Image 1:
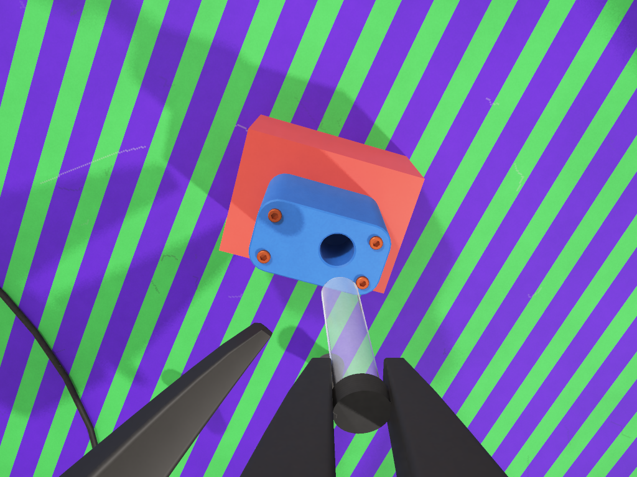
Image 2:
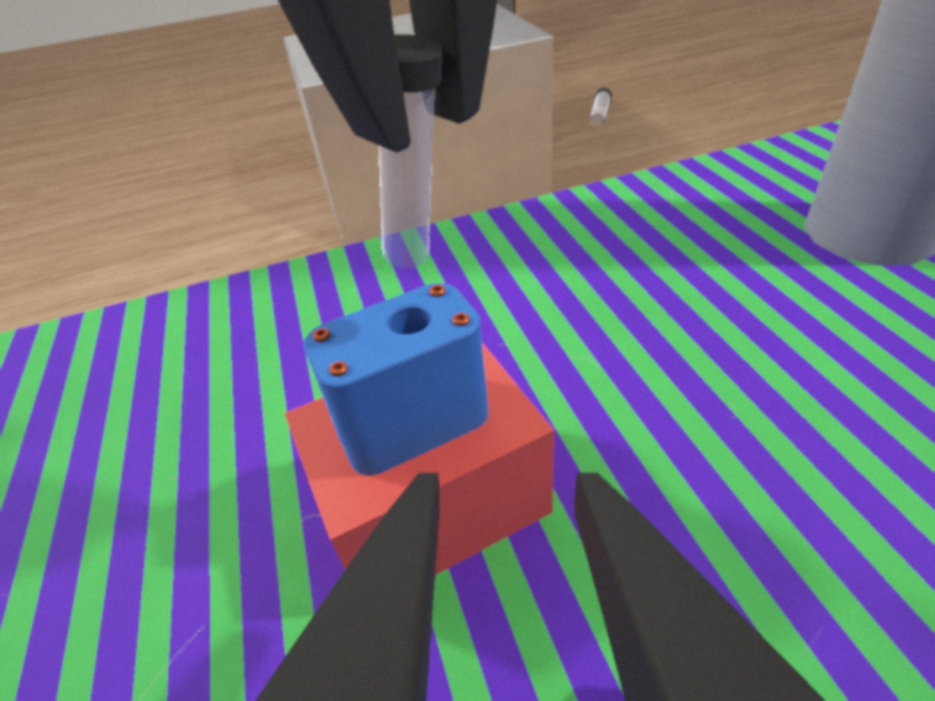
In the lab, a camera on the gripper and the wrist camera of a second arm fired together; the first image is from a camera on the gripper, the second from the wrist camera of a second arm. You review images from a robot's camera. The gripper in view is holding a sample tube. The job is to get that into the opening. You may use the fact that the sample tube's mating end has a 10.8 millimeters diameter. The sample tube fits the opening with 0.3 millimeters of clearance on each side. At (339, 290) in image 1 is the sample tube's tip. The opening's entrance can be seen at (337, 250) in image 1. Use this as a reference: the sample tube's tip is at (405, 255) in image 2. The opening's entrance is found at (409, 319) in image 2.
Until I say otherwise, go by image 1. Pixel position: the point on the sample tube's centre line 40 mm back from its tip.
(358, 389)
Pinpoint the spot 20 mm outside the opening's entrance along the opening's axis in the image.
(339, 274)
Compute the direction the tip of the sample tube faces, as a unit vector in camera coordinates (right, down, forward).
[-0.07, -0.48, 0.87]
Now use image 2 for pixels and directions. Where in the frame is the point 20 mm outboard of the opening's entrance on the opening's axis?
(396, 257)
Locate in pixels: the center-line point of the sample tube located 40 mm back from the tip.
(405, 86)
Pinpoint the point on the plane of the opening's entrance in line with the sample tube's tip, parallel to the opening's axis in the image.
(419, 325)
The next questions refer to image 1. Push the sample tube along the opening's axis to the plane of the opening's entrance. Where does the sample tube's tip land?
(336, 262)
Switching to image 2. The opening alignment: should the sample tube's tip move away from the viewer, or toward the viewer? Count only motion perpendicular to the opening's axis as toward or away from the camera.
Away
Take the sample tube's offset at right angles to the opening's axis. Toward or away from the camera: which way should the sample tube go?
Away from the camera
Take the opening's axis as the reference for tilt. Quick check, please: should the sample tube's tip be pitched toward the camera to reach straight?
Yes
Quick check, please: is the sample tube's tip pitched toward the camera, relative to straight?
No
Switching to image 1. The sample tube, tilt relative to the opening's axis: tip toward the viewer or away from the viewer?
Toward
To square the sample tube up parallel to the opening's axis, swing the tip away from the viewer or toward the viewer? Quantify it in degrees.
Away, 10°
